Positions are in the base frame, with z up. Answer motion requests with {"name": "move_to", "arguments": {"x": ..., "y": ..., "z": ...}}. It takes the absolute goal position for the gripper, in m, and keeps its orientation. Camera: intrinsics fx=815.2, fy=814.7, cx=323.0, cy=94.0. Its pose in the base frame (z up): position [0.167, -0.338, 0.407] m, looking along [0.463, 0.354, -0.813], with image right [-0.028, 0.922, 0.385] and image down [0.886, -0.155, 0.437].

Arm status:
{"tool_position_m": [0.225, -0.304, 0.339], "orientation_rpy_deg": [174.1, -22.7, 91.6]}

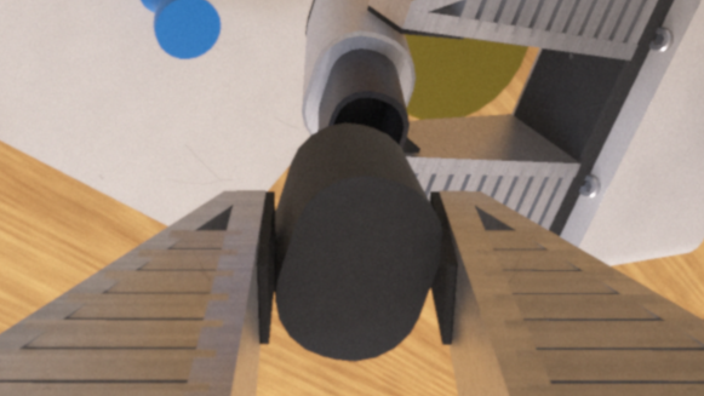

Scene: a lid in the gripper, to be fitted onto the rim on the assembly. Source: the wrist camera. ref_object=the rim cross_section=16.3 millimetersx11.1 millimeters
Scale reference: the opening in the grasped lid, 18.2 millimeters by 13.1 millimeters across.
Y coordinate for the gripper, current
-0.304 m
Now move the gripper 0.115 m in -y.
{"name": "move_to", "arguments": {"x": 0.225, "y": -0.419, "z": 0.339}}
